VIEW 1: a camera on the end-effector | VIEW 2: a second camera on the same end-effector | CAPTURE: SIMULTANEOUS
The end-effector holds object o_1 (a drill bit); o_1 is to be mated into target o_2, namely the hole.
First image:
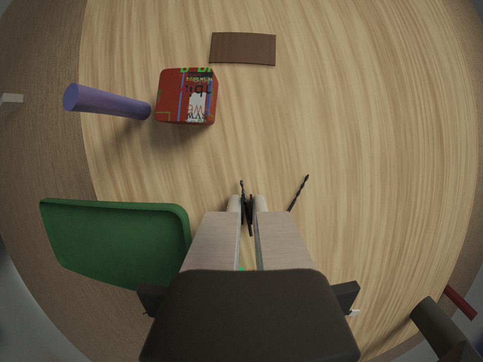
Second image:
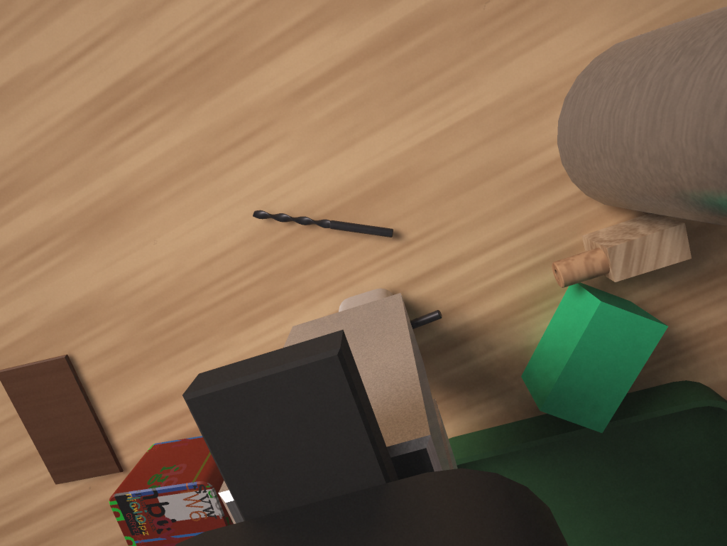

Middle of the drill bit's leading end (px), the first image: [251, 236]
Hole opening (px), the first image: [252, 270]
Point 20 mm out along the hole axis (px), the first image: [252, 254]
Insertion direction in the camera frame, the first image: [0.04, 0.98, 0.22]
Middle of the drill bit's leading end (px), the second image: [440, 313]
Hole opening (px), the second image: [557, 275]
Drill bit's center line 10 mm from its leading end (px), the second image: [414, 323]
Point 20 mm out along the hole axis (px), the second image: [498, 294]
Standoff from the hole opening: 41 mm
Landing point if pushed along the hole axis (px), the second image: [557, 276]
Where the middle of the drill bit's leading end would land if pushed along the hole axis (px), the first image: [252, 270]
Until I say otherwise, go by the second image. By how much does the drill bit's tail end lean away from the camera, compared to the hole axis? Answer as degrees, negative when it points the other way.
13
